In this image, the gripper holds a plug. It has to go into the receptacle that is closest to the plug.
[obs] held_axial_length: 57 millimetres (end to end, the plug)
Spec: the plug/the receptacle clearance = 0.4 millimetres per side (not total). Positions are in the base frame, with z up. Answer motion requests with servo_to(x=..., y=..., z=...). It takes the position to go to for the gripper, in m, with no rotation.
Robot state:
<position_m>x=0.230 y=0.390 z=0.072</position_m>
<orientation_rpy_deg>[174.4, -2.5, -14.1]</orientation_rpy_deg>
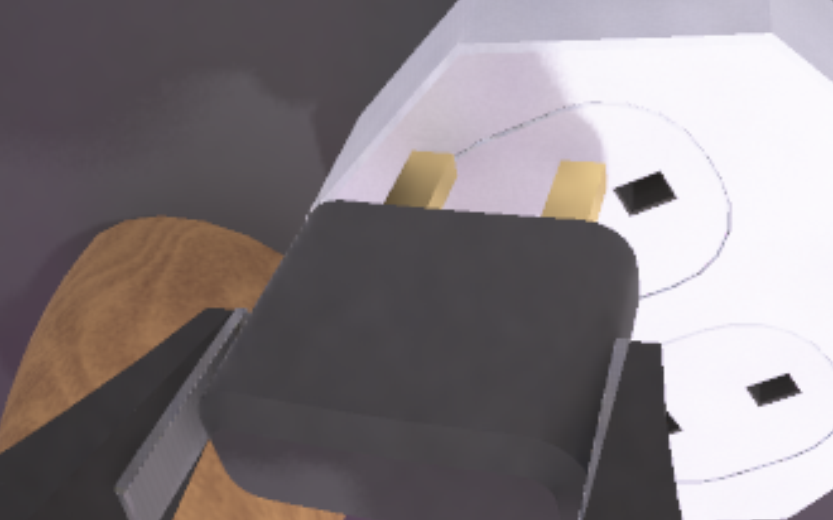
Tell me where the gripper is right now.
x=0.230 y=0.390 z=0.072
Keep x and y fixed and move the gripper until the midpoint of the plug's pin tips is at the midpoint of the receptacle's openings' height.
servo_to(x=0.230, y=0.390, z=0.070)
